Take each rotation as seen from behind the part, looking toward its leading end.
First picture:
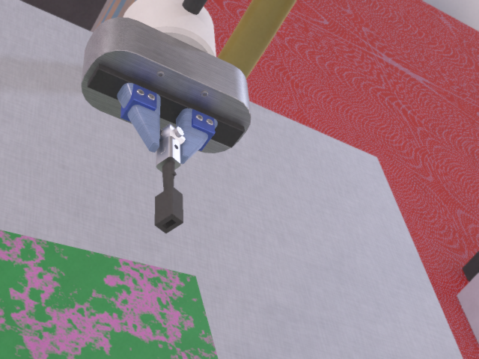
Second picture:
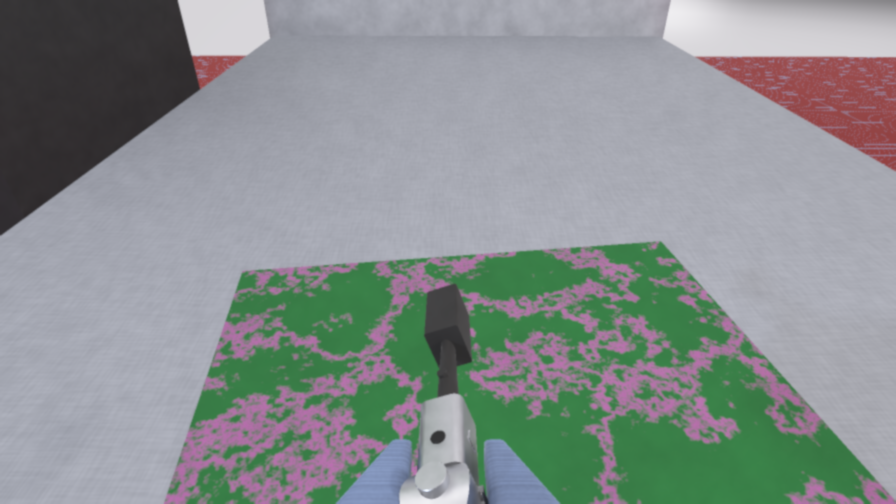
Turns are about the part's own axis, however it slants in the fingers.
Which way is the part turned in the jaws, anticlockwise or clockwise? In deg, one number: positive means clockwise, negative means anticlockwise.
-20
